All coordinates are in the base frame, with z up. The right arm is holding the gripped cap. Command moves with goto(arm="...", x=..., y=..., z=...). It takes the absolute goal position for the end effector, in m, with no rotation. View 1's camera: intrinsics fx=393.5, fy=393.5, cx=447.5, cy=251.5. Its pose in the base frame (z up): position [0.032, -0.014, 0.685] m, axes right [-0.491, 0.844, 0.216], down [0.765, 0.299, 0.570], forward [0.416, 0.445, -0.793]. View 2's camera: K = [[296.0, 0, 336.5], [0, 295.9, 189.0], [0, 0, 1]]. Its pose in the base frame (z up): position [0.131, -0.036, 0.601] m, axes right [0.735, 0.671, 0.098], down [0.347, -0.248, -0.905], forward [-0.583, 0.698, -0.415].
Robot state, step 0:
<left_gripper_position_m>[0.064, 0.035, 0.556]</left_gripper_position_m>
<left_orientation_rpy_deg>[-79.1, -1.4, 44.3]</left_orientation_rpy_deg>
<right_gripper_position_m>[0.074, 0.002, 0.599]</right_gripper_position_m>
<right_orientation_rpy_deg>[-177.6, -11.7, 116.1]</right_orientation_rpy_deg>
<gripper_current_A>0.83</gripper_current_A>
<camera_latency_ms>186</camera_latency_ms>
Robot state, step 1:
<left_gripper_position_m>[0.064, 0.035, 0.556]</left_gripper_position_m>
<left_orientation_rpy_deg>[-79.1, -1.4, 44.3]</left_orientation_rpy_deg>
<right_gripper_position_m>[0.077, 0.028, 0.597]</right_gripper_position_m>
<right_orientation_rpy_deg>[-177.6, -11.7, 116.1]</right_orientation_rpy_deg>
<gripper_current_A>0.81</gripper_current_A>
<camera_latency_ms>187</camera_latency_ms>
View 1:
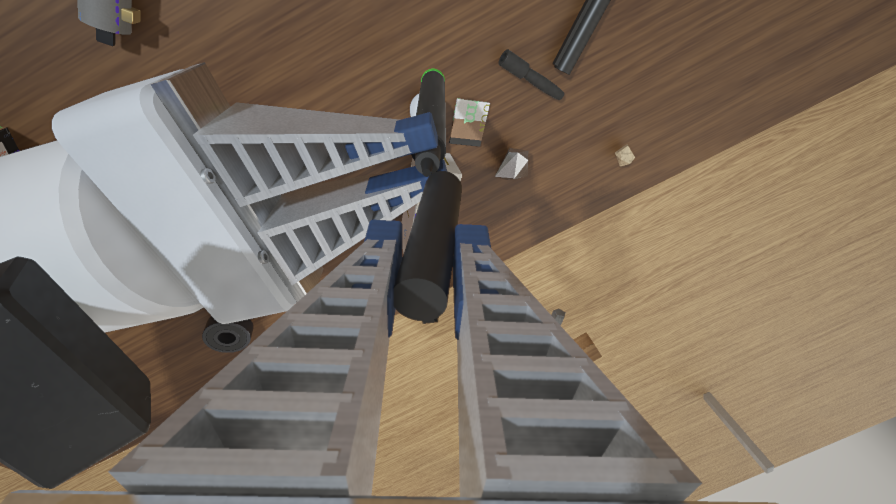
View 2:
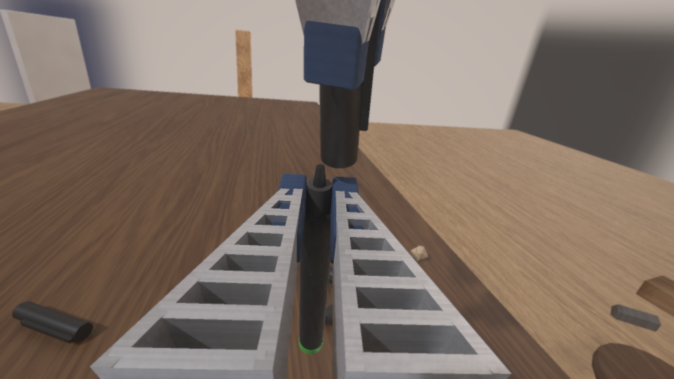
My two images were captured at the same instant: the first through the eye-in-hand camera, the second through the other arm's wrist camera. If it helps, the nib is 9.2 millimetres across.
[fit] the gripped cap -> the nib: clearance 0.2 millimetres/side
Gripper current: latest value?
0.81 A
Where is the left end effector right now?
[0.064, 0.035, 0.556]
